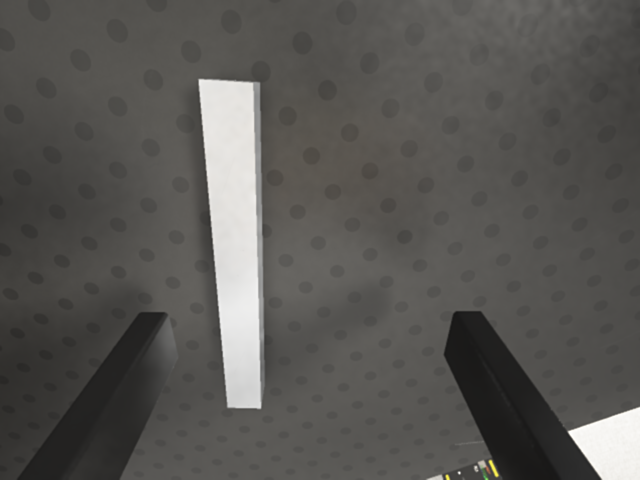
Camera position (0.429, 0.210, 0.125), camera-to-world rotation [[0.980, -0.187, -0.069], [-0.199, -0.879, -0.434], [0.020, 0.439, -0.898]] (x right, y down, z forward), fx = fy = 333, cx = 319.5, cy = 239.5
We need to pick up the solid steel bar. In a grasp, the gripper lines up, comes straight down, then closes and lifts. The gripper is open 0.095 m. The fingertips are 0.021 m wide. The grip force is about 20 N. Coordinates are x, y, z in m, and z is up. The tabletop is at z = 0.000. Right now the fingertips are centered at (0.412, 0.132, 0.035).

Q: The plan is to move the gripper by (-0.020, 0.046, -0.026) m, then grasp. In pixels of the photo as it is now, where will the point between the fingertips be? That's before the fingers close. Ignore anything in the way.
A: (230, 197)

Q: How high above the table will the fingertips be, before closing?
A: 0.009 m

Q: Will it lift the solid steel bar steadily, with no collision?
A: Yes.
